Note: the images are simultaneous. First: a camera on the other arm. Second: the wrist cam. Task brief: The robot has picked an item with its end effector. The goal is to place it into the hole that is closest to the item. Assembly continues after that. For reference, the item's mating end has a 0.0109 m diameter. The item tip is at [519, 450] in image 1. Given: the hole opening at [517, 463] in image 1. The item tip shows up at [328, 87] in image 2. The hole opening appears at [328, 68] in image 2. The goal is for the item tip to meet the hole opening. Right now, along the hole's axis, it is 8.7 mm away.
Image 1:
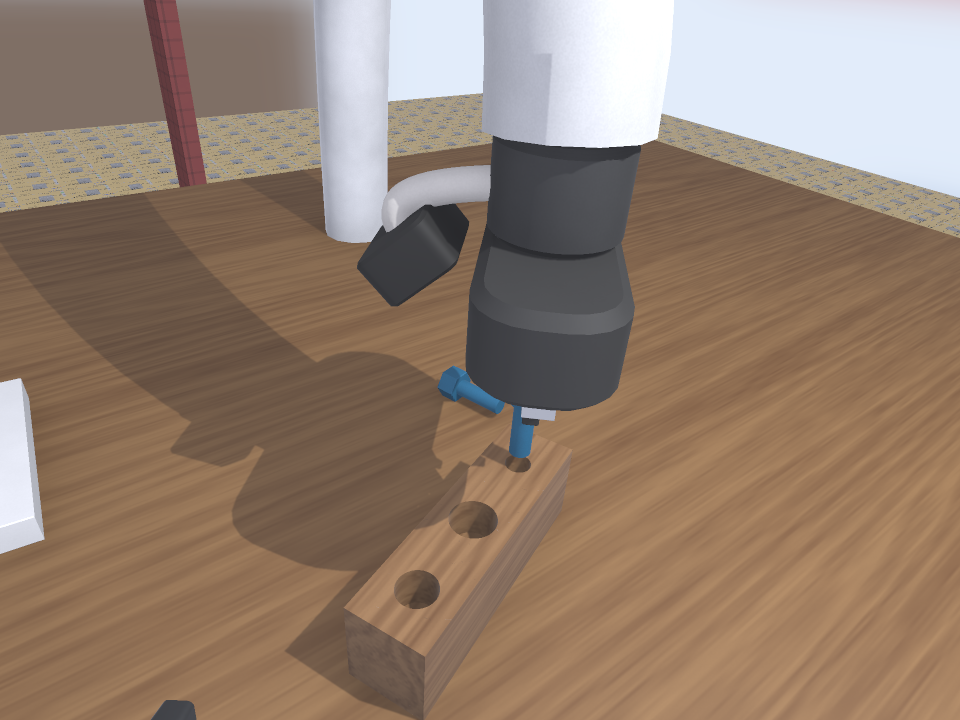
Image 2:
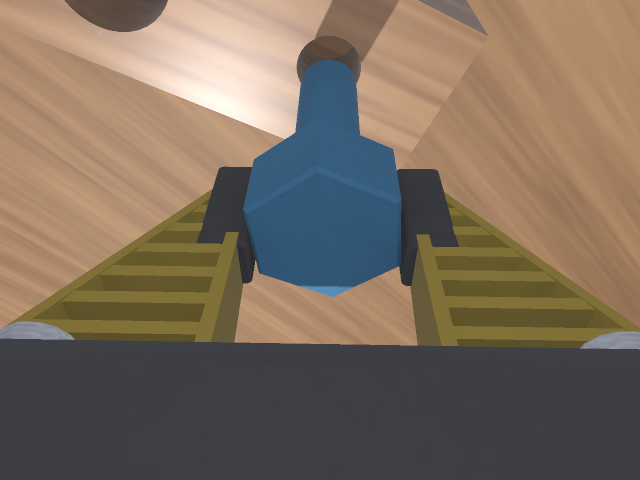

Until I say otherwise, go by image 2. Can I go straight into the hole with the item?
Yes. It's lined up and straight, so push it straight in.
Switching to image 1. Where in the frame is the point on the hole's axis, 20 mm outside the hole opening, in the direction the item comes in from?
[521, 433]
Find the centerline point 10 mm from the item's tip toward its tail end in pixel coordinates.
[521, 435]
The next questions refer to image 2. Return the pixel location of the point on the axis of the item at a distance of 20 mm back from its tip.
[327, 140]
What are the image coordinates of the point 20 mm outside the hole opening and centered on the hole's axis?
[328, 114]
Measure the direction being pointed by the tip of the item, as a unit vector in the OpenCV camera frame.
[0.02, -0.66, 0.75]
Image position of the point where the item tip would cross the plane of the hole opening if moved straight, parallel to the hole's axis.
[328, 68]
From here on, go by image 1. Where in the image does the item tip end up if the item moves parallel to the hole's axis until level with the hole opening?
[517, 463]
